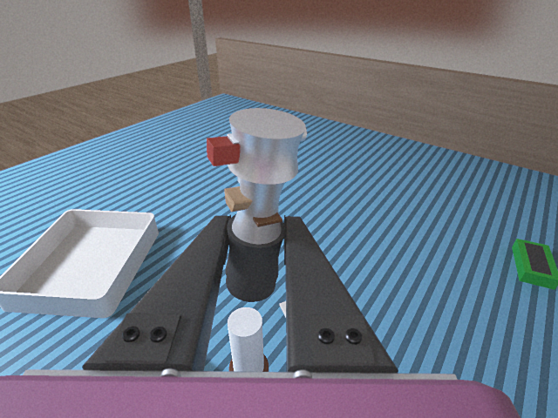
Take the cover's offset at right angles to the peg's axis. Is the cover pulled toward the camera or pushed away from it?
pushed

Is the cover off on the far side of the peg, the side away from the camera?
Yes

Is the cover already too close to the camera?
No

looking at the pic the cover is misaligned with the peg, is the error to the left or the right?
to the right

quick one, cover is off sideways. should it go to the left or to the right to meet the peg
to the left

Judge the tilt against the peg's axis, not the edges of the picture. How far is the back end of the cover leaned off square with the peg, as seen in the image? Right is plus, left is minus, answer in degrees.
7°
